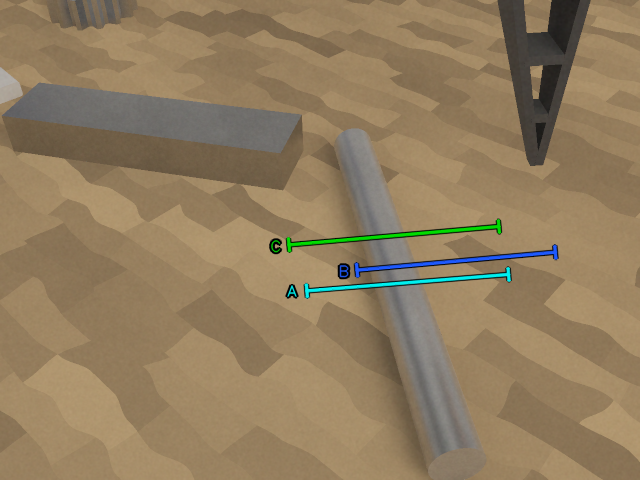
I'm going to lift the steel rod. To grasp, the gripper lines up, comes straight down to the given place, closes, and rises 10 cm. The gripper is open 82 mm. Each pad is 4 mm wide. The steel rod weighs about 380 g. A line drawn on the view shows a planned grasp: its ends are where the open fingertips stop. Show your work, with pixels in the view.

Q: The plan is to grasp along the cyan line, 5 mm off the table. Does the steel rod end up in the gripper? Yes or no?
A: Open fingertips: (306, 290) and (508, 274)
Way in: clear.
The fingers overlap it by 14 mm from their tips.
Width at the pads: 18 mm
Once gripped, the pads press on it head-on.
Weight: about 380 g
Center of mass: (392, 267), 5 mm horizontally from the middle of where it's gripped
The pads can hold that.
Answer: Yes
